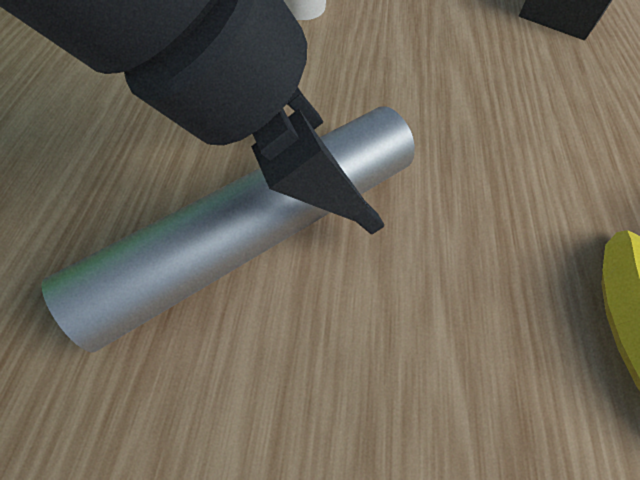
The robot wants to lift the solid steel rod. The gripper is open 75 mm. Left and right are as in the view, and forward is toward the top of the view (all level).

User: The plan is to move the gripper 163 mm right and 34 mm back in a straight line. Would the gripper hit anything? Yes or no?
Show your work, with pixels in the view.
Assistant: Path of the gripper's tip: [342, 168] to [639, 215]
Height above the table: 21 mm to 21 mm
After 19 mm, a finger hits the solid steel rod at [351, 127].
Answer: Yes
